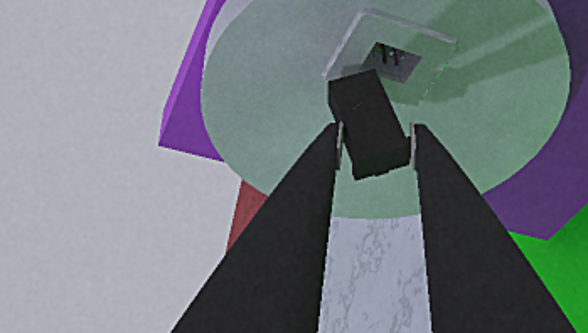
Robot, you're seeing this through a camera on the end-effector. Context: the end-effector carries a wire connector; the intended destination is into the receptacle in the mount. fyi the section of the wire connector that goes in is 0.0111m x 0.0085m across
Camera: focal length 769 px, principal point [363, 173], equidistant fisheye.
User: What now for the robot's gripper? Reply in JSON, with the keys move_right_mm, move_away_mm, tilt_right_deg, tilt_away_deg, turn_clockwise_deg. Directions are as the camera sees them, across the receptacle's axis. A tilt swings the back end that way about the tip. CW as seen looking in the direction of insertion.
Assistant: {"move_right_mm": 9.4, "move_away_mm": -2.9, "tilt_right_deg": -15, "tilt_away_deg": -13, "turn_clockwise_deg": 26}
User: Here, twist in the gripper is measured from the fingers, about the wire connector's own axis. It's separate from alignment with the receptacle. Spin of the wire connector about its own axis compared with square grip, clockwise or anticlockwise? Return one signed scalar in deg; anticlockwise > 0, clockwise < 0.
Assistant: -3
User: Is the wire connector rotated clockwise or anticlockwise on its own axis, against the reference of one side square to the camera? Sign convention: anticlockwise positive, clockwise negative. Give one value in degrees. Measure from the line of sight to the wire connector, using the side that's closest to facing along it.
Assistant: -14
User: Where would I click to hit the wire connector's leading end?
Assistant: [350, 85]
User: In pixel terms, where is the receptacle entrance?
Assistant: [390, 63]
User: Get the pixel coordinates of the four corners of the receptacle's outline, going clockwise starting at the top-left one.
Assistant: [376, 41], [422, 56], [404, 84], [358, 69]
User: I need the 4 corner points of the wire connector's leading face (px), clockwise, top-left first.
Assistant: [327, 80], [374, 67], [372, 89], [327, 102]
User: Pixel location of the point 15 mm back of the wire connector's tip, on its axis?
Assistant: [373, 139]
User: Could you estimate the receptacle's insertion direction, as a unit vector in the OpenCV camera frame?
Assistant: [-0.07, -0.77, 0.64]
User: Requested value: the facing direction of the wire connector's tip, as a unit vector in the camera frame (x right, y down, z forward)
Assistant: [-0.34, -0.83, 0.44]
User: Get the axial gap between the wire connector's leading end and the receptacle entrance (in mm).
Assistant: 2.7 mm
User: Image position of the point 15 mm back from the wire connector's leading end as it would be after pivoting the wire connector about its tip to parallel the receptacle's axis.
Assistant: [354, 134]
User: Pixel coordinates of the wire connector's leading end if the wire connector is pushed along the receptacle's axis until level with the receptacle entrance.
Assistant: [350, 77]
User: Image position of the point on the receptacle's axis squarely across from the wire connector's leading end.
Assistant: [391, 71]
